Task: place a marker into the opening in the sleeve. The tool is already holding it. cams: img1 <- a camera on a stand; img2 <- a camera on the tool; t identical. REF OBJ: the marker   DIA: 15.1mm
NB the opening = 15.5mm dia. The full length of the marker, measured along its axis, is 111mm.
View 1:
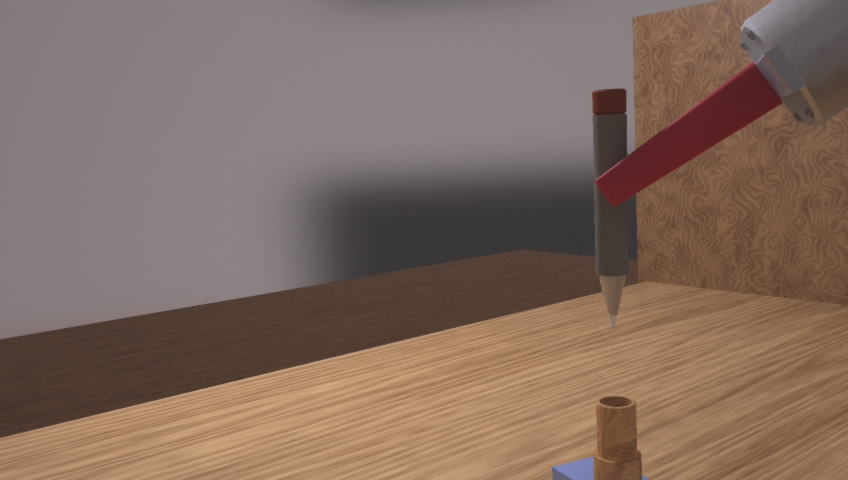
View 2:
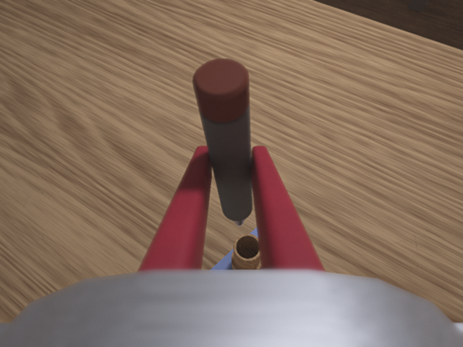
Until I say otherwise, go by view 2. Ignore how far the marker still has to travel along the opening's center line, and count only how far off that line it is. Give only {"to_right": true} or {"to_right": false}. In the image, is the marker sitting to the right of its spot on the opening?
{"to_right": false}
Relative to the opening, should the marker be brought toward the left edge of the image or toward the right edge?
It should be brought toward the right edge.
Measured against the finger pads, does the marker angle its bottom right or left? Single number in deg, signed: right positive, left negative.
4
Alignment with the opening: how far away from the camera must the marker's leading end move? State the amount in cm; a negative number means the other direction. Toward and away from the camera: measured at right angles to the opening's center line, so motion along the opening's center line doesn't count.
0.0
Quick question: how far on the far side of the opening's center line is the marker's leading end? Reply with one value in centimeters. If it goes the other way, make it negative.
0.0
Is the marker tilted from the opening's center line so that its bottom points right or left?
Right
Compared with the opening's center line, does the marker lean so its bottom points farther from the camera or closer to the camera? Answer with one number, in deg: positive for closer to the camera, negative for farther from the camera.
-1
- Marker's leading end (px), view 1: [613, 327]
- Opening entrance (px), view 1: [615, 401]
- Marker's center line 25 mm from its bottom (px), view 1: [612, 276]
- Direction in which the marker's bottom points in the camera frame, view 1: [0.05, 0.99, 0.16]
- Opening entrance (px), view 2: [247, 247]
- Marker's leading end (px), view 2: [239, 226]
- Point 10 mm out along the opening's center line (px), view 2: [248, 242]
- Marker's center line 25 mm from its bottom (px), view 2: [237, 207]
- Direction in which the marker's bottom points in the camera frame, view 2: [0.07, 0.50, 0.87]
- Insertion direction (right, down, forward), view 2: [0.02, 0.51, 0.86]
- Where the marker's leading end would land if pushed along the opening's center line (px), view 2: [239, 247]
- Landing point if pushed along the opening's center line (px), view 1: [615, 405]
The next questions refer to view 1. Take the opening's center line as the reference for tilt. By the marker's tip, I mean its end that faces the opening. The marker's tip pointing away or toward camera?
away
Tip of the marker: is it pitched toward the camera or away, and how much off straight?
Away, 3°
